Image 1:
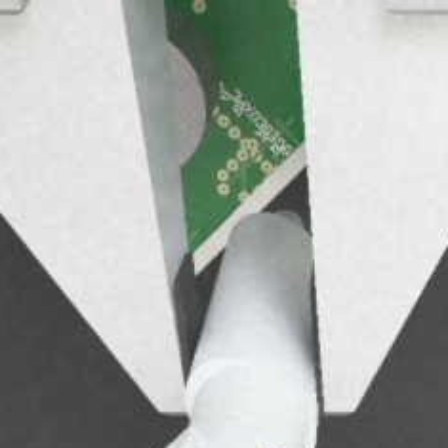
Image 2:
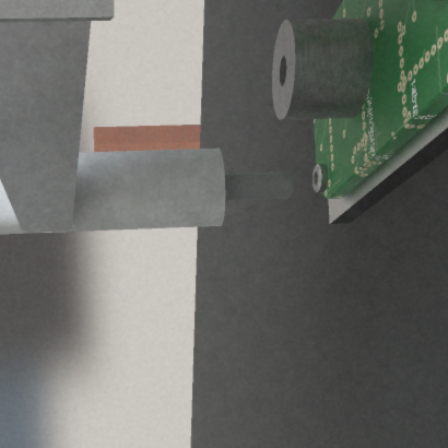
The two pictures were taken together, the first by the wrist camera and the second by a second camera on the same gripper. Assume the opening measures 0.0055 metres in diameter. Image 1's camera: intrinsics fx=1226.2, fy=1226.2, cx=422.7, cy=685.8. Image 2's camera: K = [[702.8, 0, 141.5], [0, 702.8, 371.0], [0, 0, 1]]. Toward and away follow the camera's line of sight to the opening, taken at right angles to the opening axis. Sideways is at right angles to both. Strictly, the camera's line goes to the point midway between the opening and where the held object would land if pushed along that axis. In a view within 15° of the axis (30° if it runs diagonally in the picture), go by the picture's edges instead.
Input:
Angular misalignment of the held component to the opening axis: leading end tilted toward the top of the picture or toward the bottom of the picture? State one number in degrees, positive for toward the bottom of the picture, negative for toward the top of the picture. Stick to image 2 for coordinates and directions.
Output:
0
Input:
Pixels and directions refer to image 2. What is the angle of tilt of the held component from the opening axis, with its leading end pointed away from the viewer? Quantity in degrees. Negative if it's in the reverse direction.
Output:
+1
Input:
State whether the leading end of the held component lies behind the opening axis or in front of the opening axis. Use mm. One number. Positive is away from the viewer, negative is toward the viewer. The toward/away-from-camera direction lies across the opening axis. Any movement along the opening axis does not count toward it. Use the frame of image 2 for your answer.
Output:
-11.7
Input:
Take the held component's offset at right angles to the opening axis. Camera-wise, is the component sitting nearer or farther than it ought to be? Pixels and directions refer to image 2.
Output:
nearer
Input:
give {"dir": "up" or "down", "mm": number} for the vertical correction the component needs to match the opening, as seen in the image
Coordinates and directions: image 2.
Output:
{"dir": "up", "mm": 20.7}
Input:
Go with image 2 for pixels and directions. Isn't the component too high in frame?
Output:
No
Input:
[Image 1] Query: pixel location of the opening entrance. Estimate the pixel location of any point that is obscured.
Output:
(134, 104)
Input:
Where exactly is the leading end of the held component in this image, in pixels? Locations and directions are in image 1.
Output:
(286, 227)
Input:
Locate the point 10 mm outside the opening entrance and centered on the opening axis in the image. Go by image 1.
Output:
(119, 126)
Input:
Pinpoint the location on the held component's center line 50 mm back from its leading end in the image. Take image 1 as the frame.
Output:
(255, 395)
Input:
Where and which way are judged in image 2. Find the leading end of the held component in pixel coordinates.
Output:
(289, 184)
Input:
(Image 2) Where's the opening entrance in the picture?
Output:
(282, 71)
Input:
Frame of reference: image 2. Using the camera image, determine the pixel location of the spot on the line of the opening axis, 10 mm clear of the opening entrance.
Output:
(232, 72)
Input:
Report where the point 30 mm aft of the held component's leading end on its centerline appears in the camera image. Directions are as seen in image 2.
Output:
(131, 190)
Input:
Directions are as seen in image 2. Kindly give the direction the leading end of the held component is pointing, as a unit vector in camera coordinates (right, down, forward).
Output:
[1.00, -0.05, 0.07]
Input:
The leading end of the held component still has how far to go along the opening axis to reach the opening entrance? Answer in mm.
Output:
0.8 mm
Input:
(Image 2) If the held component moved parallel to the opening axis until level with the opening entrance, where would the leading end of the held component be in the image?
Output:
(293, 184)
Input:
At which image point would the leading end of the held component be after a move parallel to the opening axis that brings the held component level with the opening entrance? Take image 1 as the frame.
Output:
(287, 225)
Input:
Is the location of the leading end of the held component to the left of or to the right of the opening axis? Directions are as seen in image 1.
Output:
Right
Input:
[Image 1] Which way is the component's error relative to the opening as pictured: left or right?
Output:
Right
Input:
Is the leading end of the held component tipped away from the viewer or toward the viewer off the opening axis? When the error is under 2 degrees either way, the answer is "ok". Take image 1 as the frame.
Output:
ok
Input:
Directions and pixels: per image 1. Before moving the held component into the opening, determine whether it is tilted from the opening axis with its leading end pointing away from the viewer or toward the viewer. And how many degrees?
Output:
Away, 1 degree
